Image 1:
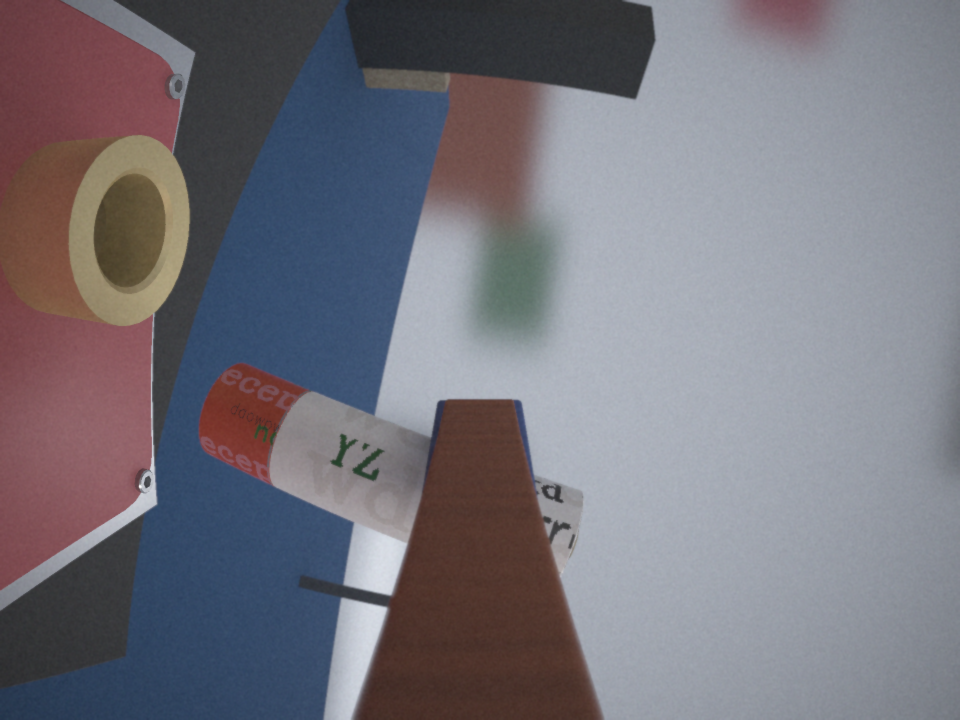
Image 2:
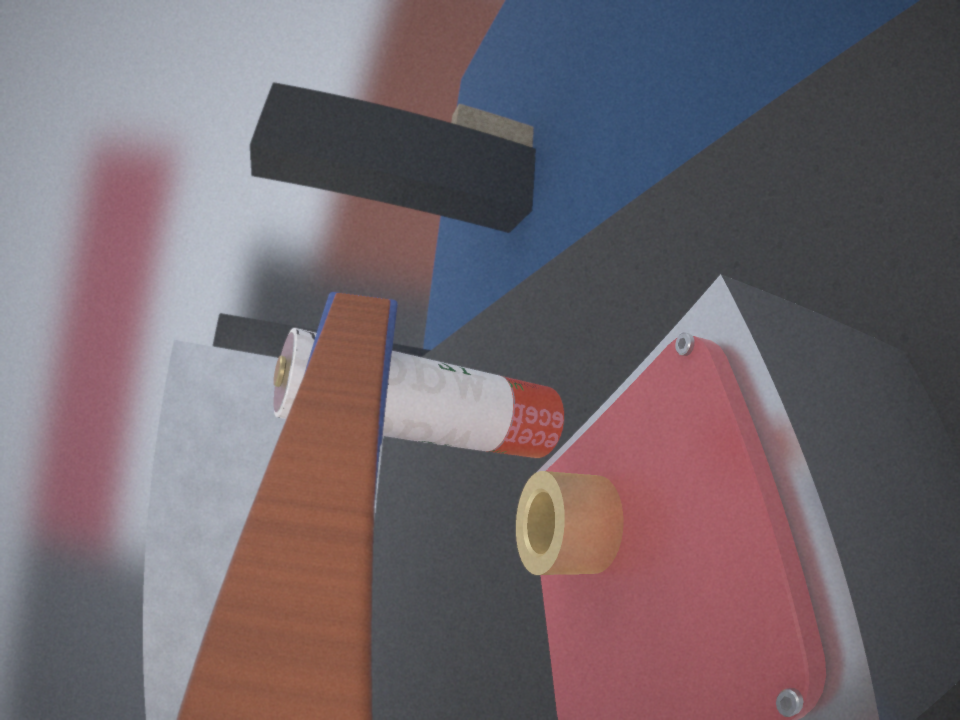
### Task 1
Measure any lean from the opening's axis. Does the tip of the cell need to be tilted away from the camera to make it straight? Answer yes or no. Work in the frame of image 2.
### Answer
no

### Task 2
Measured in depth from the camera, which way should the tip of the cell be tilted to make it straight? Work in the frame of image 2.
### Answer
Toward the camera

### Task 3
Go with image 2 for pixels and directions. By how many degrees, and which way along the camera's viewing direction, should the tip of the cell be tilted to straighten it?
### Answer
11.1° toward the camera

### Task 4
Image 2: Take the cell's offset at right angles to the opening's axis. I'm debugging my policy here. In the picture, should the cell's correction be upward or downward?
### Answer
Downward

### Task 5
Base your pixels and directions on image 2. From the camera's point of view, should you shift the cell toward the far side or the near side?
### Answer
The far side
